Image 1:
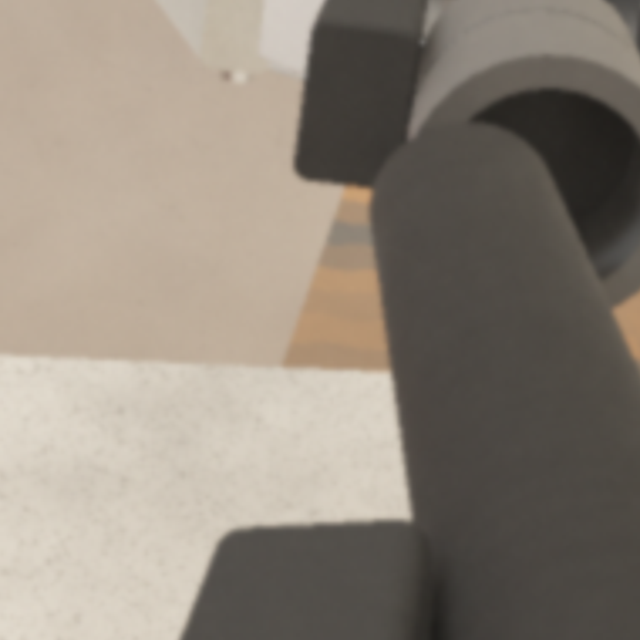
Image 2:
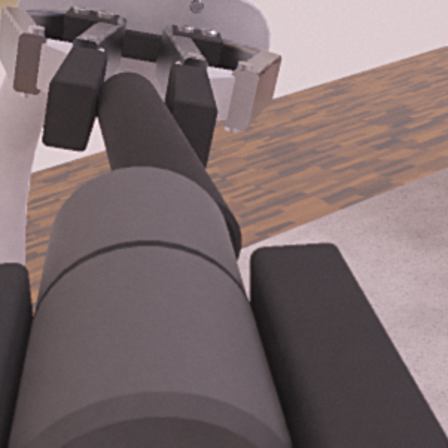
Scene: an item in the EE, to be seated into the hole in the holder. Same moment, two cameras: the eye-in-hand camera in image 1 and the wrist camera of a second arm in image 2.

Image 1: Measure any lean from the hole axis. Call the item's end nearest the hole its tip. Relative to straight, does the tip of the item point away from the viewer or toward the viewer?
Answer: toward

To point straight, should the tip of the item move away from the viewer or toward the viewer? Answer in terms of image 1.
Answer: away

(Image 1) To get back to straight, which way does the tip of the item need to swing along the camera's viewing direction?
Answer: Away from the camera

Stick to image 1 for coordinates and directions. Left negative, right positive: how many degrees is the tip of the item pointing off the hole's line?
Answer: -6°

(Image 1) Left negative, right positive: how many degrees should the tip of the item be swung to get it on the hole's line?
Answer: 6°

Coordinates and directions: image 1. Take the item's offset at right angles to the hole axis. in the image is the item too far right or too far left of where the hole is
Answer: too far left

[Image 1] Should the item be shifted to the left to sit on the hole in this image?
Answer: No
